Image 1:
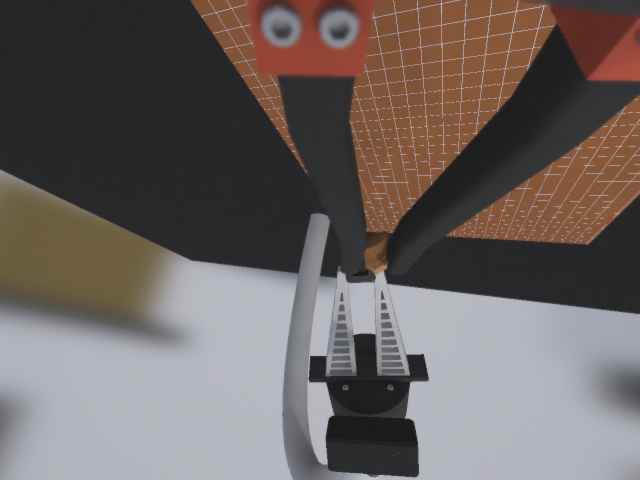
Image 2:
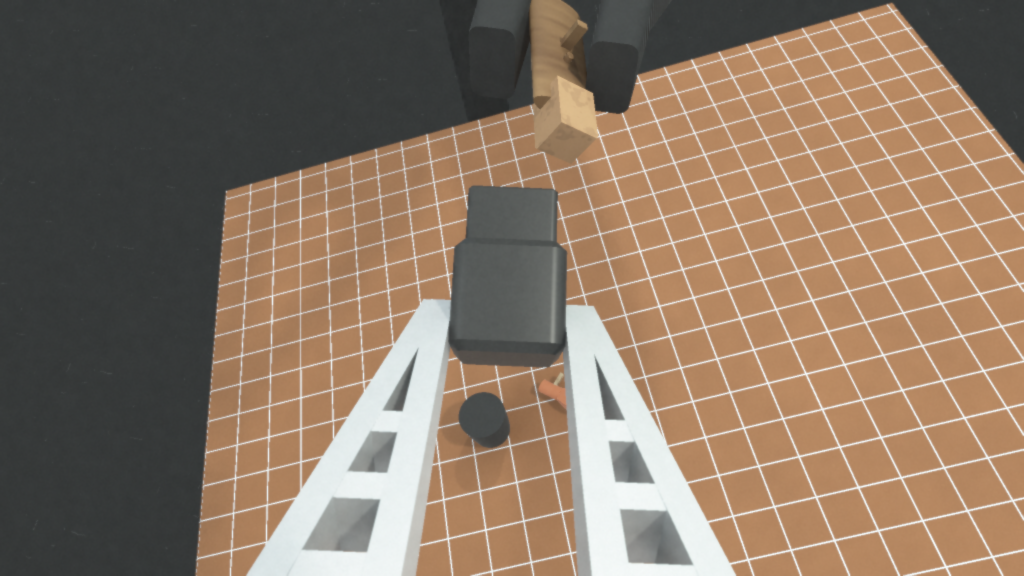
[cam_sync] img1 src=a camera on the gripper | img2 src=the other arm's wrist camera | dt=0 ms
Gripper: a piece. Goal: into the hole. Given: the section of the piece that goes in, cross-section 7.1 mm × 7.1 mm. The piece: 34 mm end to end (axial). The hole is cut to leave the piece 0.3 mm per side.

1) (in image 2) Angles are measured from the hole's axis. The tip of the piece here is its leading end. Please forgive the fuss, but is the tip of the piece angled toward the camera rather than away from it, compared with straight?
Yes
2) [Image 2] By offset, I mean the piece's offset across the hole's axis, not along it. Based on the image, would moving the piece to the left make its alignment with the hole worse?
No
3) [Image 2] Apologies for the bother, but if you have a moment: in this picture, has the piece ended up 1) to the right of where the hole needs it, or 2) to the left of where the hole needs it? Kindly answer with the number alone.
1
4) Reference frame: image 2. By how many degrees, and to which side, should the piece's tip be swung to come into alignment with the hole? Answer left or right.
3.9 degrees, left
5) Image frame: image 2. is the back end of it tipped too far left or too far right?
left
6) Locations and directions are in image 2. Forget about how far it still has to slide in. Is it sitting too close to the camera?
No
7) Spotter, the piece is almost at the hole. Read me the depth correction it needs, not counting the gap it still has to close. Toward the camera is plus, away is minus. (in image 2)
+1 mm
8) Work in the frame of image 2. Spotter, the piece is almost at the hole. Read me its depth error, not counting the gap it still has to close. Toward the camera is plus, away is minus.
-1 mm
